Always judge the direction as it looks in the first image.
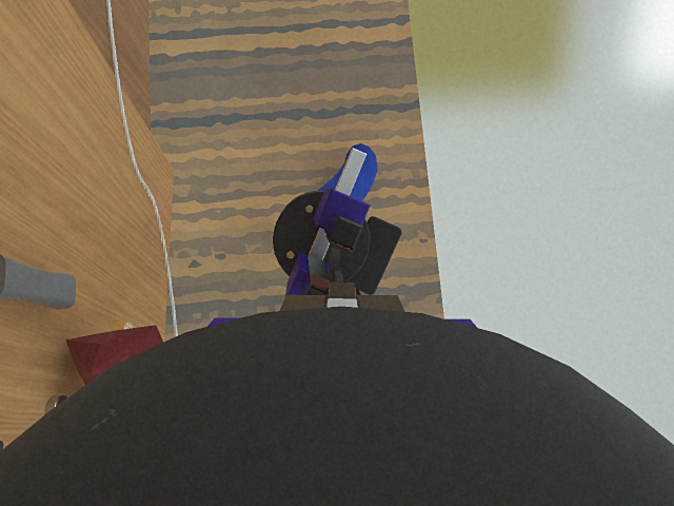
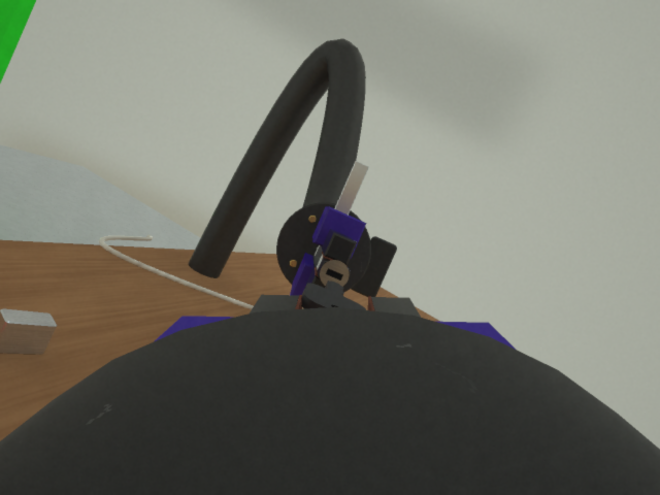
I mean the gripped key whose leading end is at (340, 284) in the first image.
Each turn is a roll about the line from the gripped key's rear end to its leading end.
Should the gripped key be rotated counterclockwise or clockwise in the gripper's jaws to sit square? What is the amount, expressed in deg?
Clockwise, 23°
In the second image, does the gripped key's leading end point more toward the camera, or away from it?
Away
